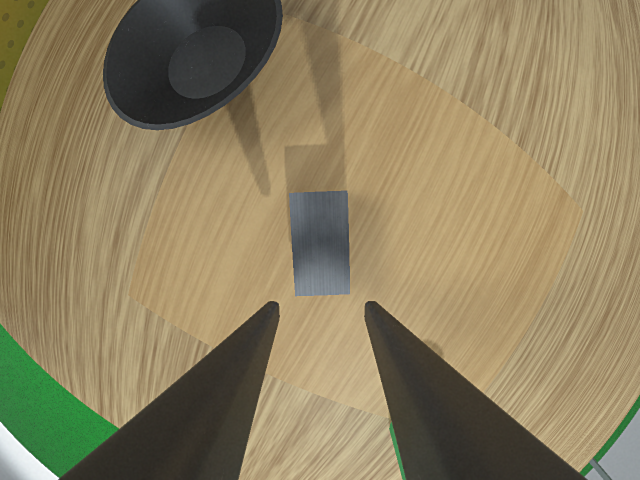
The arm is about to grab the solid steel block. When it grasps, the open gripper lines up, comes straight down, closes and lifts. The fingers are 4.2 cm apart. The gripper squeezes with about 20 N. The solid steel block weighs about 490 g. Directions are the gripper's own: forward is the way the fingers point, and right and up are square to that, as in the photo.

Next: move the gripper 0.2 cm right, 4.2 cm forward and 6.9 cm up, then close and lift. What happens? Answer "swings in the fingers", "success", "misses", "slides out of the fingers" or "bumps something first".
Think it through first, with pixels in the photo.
Open fingertips: (289, 174) and (359, 173)
Their height above the table: 1.9 cm
Way in: clear.
Between the pads: nothing. They close 0.4 cm to the side of it.
Answer: misses

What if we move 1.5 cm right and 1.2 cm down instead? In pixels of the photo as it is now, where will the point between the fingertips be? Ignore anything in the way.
(351, 332)

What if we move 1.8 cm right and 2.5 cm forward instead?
(352, 293)

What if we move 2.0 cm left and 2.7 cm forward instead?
(287, 292)

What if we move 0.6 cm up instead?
(321, 299)

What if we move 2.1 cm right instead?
(365, 310)

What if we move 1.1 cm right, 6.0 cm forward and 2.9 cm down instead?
(337, 314)

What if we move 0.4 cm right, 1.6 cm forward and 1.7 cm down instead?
(329, 326)

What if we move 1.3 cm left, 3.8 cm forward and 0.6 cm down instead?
(301, 296)
